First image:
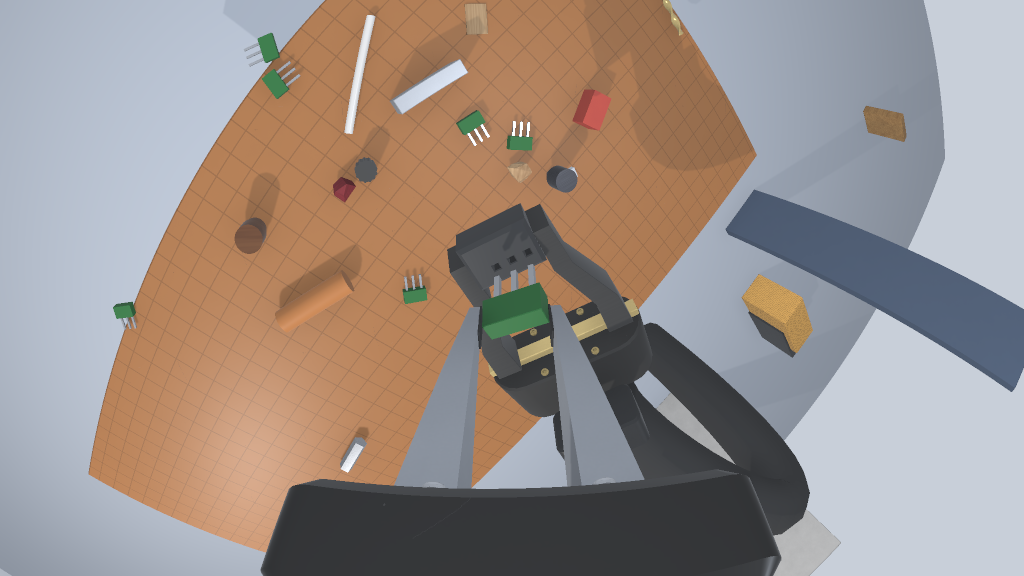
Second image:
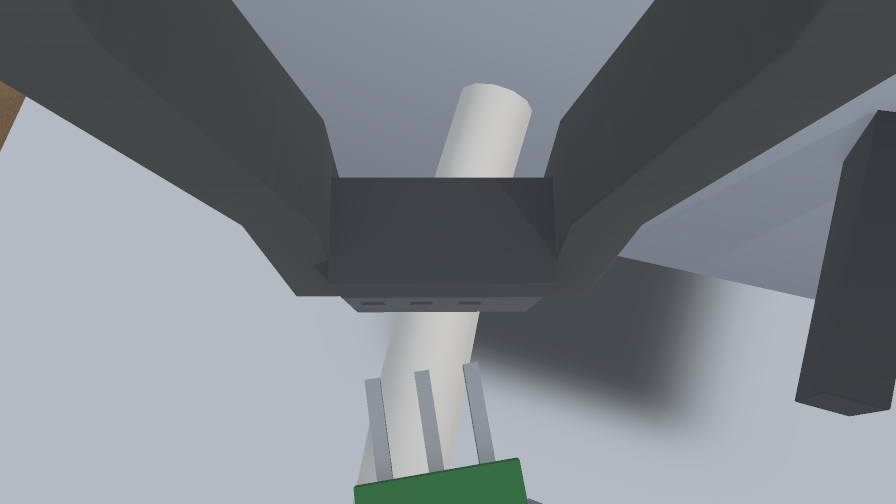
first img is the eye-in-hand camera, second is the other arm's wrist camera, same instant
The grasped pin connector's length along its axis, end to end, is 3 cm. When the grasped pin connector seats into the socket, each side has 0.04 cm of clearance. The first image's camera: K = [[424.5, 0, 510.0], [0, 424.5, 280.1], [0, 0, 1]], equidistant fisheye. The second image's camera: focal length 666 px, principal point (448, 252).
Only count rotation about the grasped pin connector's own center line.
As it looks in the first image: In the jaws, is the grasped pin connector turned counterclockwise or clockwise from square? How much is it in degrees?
counterclockwise, 23°
